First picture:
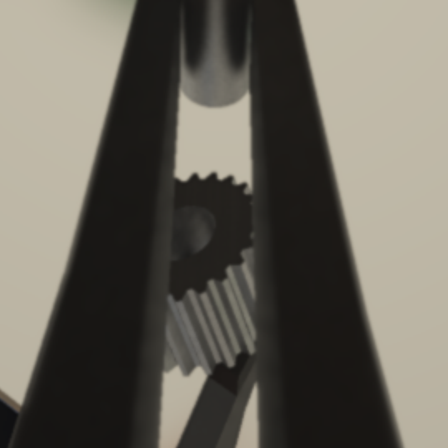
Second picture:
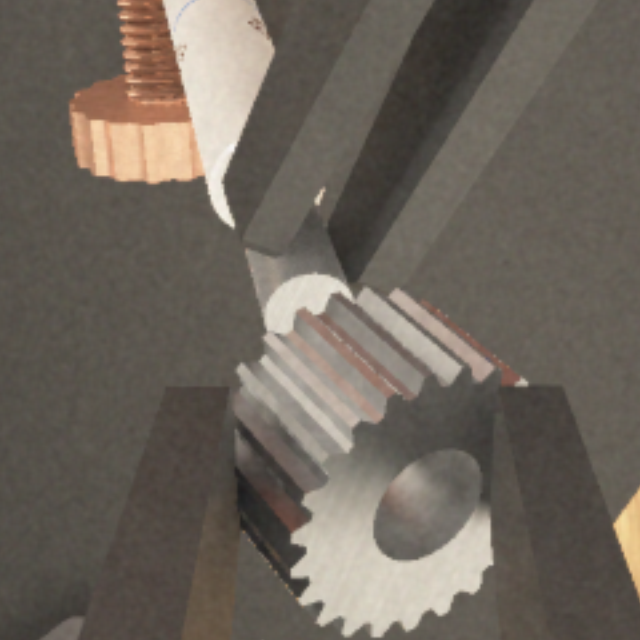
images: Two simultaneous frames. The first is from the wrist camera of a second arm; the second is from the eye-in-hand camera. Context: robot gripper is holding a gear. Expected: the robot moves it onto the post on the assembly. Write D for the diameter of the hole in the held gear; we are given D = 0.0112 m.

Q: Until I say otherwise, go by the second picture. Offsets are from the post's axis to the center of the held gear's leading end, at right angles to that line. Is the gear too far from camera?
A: No

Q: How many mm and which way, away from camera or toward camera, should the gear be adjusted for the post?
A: 7 mm away from the camera.

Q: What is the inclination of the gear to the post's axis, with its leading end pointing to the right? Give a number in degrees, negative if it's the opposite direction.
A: -19

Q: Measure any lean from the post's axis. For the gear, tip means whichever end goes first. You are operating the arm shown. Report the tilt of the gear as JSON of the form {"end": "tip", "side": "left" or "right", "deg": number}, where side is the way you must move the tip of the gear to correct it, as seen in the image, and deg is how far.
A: {"end": "tip", "side": "right", "deg": 19}

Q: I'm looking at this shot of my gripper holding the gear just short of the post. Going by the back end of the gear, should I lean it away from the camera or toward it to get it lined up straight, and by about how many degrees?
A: Toward the camera, 5°

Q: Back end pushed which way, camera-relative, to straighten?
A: Toward the camera.

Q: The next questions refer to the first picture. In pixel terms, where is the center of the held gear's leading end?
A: (182, 232)

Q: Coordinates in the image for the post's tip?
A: (214, 81)

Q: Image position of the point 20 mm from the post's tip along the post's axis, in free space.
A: (213, 174)

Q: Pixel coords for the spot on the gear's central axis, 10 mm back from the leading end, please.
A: (200, 278)

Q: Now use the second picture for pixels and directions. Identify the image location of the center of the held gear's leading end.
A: (338, 415)

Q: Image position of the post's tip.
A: (310, 313)

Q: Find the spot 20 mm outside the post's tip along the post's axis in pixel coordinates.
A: (343, 416)

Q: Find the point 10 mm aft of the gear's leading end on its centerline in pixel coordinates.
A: (395, 472)

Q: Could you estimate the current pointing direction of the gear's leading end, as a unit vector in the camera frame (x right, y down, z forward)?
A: [-0.52, -0.40, 0.76]

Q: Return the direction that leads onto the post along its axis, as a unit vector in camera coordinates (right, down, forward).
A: [-0.20, -0.45, 0.87]

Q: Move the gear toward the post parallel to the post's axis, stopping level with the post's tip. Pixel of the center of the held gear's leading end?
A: (290, 267)

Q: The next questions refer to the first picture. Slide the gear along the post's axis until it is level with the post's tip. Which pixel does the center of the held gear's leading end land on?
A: (180, 104)
